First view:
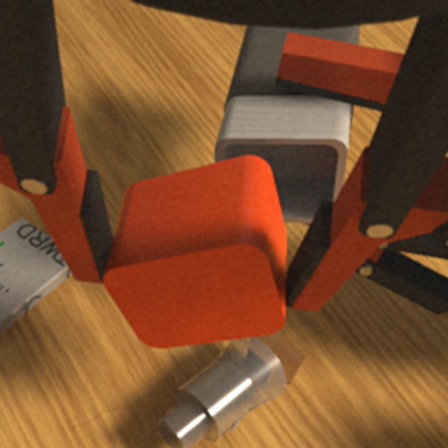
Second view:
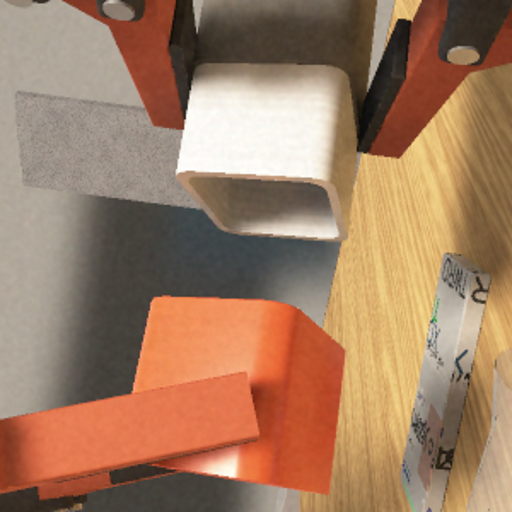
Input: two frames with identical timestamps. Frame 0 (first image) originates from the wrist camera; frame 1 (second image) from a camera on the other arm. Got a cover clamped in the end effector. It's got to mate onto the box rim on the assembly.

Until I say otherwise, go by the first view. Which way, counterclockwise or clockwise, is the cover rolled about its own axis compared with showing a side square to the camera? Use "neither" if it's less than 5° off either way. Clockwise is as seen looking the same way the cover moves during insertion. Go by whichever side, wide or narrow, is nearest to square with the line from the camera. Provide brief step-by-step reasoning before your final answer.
Across its leading end, its midline runs from (140, 232) to (279, 202)
Square to the camera, that would run from (134, 208) to (278, 227)
So it's rolled about 23° counterclockwise
Final answer: counterclockwise
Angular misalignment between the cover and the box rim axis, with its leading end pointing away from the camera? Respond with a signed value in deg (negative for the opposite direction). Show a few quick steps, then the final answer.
Leading end at (206, 218)
30 mm back along its center line: (197, 295)
If it were straight, that would be at (186, 294)
The difference has a component of 1.5 px closer to the camera
At about 2.51 px/mm, that's 1.5 / 2.51 = 0.6 mm
Its back end leans asin(0.6 / 30) = 1° that way, so its leading end points farther from the camera
Final answer: 1
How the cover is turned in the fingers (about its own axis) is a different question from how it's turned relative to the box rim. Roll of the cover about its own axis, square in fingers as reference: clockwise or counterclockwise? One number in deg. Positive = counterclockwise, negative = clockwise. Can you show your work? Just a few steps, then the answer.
Across its leading end, its midline runs from (140, 232) to (279, 202)
Square in the fingers, that would run from (134, 208) to (278, 227)
So it's rolled about 23° counterclockwise
Final answer: 23
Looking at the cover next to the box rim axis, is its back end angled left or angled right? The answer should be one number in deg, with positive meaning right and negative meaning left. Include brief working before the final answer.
Leading end at (206, 218)
30 mm back along its center line: (197, 295)
If it were straight, that would be at (186, 294)
The difference has a component of 10.6 px right
At about 3.75 px/mm, that's 10.6 / 3.75 = 2.8 mm
Its back end leans asin(2.8 / 30) = 5° that way, so its leading end points left
Final answer: 5
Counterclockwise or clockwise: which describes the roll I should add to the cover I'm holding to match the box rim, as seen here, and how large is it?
Clockwise, 12°.
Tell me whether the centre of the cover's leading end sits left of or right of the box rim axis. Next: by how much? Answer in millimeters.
left, 19.0 mm
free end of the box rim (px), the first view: (278, 183)
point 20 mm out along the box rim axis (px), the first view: (270, 227)
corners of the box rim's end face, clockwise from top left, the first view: (212, 138), (349, 138), (337, 224), (220, 219)
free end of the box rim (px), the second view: (269, 210)
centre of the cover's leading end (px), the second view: (254, 327)
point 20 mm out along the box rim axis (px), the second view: (255, 306)
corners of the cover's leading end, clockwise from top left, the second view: (140, 295), (291, 300), (352, 354), (228, 346)
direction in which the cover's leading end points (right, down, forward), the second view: [0.16, -0.94, 0.30]
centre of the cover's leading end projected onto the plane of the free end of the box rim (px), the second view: (267, 235)
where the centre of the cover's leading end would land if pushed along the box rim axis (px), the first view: (219, 171)
